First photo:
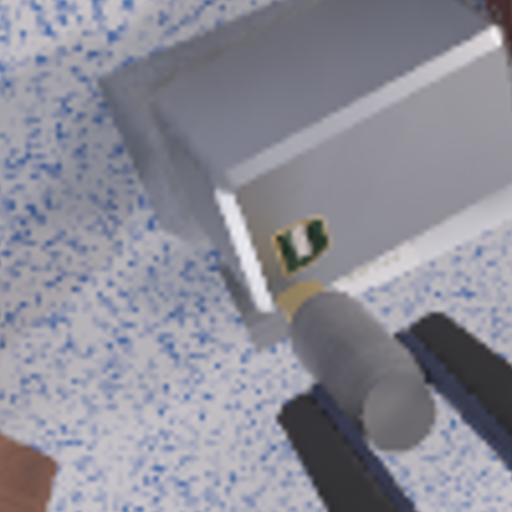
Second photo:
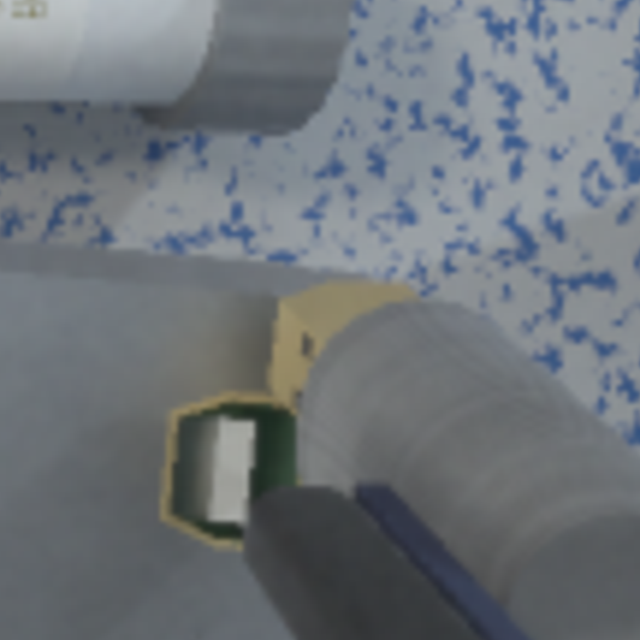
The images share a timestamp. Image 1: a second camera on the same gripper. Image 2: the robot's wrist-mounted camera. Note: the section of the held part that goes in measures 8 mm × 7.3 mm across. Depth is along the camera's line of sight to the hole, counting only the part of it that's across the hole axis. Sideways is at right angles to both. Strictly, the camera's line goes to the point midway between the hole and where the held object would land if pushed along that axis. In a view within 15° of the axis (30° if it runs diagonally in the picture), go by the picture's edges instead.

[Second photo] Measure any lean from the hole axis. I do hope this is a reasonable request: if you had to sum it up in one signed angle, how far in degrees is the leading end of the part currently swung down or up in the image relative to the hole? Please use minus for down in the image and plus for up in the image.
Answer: +21°
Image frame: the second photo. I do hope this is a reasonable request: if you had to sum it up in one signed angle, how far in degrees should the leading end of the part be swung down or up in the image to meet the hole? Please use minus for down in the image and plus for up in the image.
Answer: -21°
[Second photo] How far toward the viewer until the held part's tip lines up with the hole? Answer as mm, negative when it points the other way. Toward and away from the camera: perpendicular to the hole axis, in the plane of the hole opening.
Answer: 4.5
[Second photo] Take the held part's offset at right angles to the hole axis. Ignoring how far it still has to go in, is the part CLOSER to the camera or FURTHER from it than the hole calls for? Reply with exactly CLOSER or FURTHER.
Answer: FURTHER
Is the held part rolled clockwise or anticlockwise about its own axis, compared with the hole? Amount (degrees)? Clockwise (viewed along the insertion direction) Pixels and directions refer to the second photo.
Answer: Anticlockwise, 5°
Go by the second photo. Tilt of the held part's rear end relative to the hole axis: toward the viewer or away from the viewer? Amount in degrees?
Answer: Away, 1°
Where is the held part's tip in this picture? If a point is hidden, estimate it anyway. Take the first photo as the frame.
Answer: [304, 305]
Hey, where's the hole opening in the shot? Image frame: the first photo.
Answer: [303, 244]
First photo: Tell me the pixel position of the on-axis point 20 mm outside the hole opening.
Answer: [364, 322]
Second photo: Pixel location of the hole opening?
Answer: [236, 471]
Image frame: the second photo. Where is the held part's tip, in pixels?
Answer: [332, 341]
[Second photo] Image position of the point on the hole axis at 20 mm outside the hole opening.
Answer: [353, 480]
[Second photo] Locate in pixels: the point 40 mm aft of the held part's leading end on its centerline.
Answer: [600, 615]
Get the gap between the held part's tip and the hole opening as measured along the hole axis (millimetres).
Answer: 3.6 mm
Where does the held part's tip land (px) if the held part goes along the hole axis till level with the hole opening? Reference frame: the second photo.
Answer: [311, 342]
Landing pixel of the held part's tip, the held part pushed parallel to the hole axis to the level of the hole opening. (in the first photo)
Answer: [294, 291]
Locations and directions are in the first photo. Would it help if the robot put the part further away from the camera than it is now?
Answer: No
